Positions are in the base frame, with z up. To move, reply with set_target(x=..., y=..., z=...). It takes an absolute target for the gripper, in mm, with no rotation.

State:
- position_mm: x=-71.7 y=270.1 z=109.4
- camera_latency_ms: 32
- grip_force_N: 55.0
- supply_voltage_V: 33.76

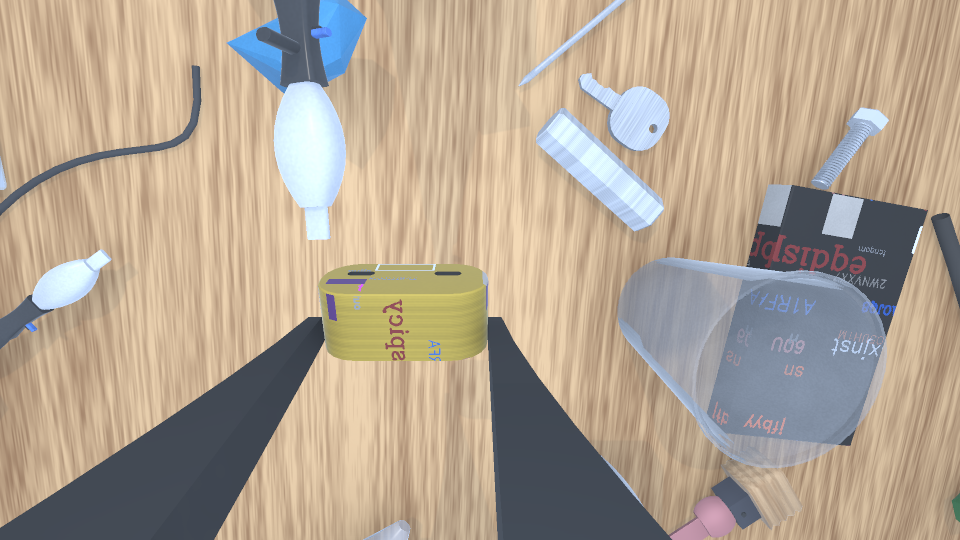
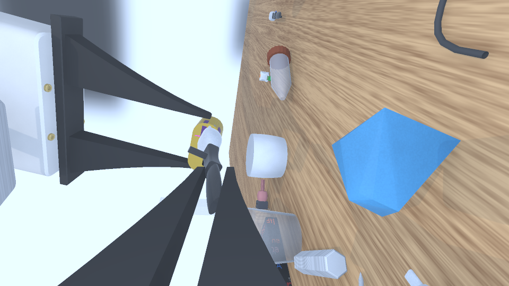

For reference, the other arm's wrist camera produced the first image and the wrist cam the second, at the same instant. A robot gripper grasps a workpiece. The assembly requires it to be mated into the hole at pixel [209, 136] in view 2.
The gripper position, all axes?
x=-71.7 y=270.1 z=109.4
